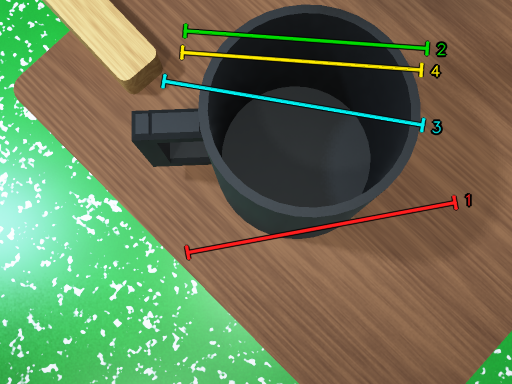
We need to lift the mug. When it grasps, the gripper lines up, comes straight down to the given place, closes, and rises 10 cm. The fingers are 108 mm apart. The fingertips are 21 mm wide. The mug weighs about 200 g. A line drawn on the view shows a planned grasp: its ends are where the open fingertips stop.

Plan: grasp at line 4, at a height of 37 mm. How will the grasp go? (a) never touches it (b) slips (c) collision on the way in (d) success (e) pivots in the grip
b
